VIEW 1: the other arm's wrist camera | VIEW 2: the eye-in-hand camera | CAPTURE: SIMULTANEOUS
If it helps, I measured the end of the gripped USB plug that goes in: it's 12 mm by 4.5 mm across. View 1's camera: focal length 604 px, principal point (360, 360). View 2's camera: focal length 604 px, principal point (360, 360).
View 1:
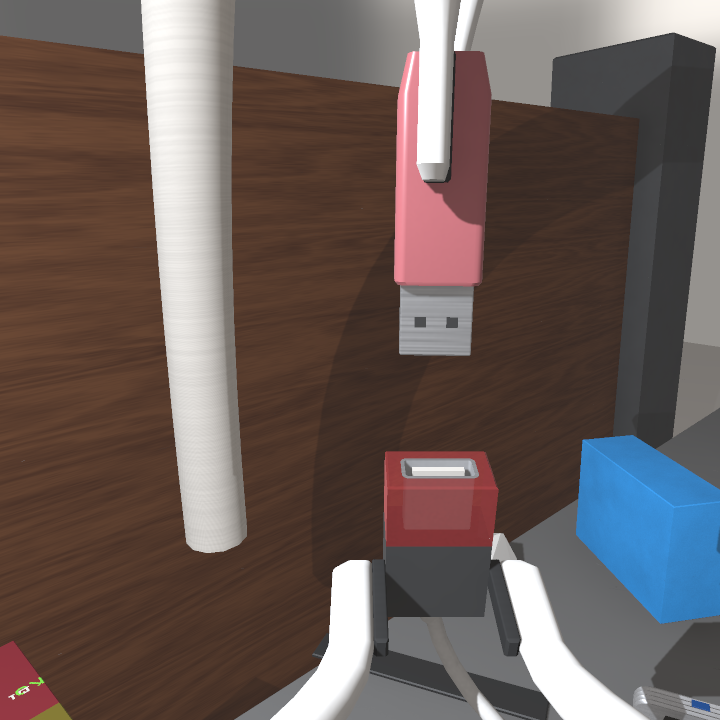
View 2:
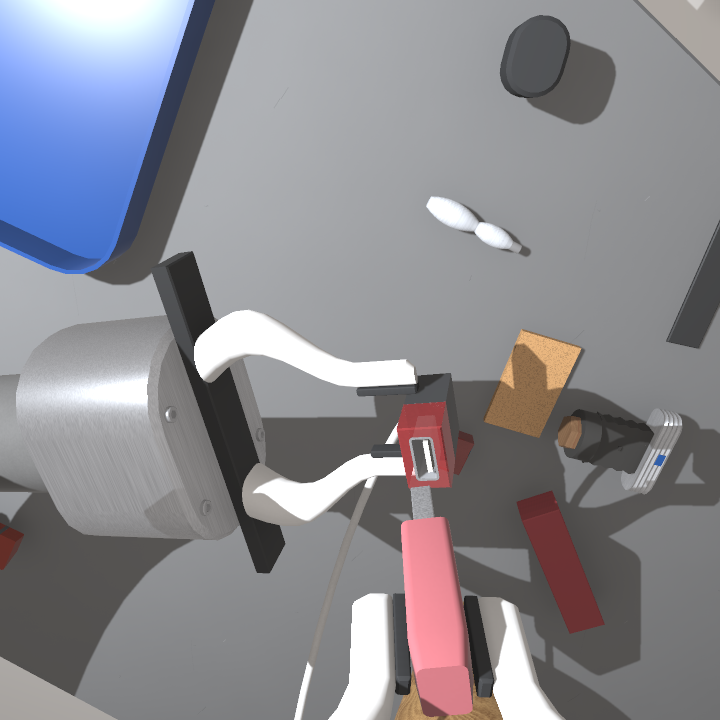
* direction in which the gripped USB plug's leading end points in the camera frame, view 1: [-0.01, 0.97, 0.22]
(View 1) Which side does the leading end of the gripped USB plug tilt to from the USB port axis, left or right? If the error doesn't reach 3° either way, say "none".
none
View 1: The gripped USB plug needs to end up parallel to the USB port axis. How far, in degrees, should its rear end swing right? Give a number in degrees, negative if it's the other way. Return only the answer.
1
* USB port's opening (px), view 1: (439, 468)
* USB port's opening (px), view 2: (424, 459)
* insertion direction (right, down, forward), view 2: [0.21, -0.43, 0.88]
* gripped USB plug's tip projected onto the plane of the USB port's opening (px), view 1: (428, 460)
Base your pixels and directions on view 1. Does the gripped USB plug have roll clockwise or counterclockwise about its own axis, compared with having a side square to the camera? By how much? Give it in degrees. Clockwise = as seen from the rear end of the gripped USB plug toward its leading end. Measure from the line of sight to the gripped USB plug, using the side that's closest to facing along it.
5° counterclockwise
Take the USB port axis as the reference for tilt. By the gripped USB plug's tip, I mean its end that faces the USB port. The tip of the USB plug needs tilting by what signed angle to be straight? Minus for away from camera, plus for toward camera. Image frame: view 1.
-11°
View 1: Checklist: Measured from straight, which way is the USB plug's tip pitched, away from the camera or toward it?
The tip is pitched 11° toward the camera.
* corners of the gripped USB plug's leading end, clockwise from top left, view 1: (398, 349), (467, 350), (470, 356), (399, 355)
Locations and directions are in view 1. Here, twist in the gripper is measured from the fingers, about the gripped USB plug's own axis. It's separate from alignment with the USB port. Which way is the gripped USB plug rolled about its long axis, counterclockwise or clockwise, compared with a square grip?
counterclockwise
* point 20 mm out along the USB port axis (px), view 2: (414, 508)
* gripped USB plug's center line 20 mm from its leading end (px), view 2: (430, 570)
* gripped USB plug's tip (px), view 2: (423, 507)
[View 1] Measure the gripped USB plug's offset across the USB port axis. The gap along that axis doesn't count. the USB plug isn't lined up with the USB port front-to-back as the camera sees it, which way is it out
back, away from the camera
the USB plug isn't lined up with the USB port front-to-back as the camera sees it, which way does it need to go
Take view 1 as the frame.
forward, toward the camera
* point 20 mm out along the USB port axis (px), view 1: (445, 369)
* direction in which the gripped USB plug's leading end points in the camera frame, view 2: [0.02, -0.42, 0.91]
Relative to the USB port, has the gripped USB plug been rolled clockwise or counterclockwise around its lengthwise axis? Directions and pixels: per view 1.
clockwise
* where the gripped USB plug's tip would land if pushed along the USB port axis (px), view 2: (433, 453)
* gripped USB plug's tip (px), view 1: (433, 353)
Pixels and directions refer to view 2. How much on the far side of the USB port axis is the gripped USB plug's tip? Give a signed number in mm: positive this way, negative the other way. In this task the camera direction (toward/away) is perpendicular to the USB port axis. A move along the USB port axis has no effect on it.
-2.5
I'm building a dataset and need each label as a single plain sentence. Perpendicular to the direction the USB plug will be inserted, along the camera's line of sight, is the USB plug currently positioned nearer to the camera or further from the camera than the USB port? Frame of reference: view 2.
It is positioned nearer to the camera.
